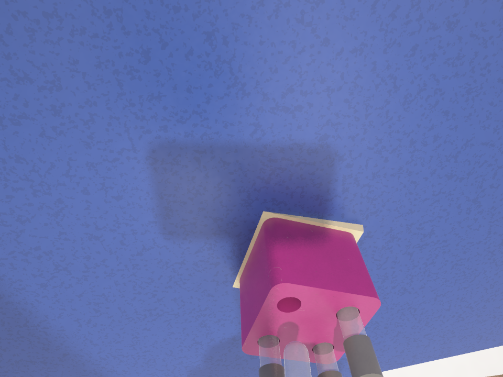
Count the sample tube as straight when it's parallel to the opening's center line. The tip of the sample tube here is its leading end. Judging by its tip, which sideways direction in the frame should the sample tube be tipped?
Left
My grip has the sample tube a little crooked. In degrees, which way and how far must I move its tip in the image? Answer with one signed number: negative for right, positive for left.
4°
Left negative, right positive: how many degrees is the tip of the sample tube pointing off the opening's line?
4°
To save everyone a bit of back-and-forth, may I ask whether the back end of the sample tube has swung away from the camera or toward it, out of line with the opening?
Toward
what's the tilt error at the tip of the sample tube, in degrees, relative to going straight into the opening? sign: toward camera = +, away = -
-8°
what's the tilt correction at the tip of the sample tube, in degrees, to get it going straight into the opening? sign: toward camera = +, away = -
+8°
